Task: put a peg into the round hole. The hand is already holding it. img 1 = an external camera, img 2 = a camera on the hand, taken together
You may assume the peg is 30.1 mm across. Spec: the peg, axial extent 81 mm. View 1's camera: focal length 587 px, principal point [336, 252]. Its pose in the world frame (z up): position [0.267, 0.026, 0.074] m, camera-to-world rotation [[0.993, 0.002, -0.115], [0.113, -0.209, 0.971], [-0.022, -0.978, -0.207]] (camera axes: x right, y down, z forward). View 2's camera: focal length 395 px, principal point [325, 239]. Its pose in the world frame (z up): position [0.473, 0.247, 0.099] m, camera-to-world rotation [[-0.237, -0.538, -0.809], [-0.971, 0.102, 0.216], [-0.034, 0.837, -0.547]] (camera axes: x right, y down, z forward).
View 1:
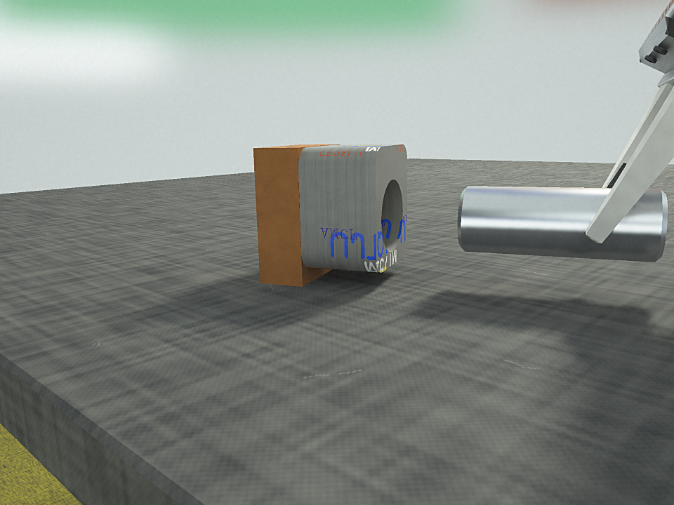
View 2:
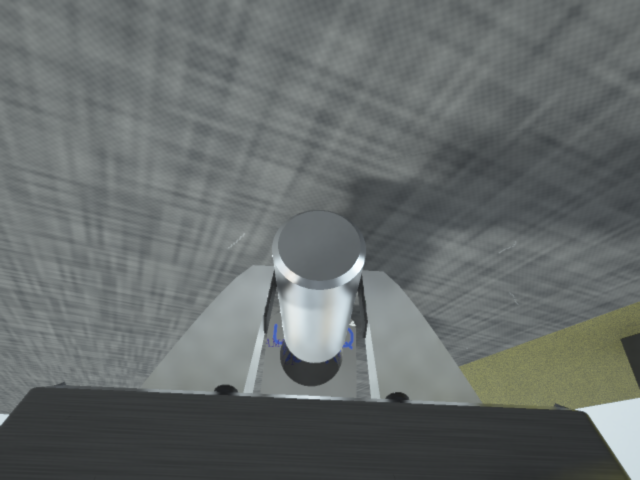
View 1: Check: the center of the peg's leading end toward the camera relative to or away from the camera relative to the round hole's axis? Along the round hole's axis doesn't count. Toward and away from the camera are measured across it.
Toward

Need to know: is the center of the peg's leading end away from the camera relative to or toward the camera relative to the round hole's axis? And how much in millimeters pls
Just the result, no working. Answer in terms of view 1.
Toward, 1.4 mm
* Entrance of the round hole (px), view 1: [392, 215]
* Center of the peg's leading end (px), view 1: [462, 218]
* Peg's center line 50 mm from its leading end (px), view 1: [580, 222]
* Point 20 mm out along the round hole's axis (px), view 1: [433, 217]
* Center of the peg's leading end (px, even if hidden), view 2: [315, 332]
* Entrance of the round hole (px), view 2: [311, 353]
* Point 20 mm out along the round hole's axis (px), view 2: [311, 342]
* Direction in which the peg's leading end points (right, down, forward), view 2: [-0.04, 0.54, 0.84]
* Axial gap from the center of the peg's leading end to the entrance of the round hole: 34.1 mm
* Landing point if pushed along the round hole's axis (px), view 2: [313, 353]
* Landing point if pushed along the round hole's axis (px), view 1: [391, 216]

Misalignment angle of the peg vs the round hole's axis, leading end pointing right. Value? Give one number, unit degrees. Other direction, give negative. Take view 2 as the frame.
0
